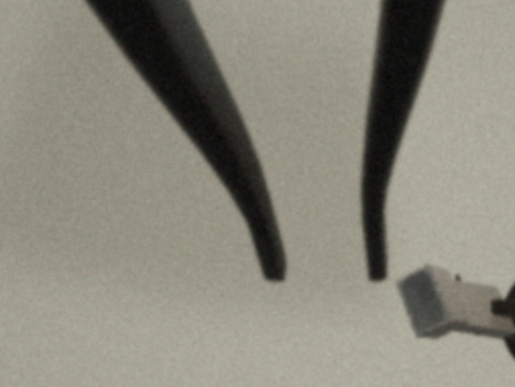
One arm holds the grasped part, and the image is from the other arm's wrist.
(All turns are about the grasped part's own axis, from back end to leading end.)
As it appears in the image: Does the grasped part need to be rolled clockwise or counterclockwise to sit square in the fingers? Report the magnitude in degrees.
clockwise, 20°
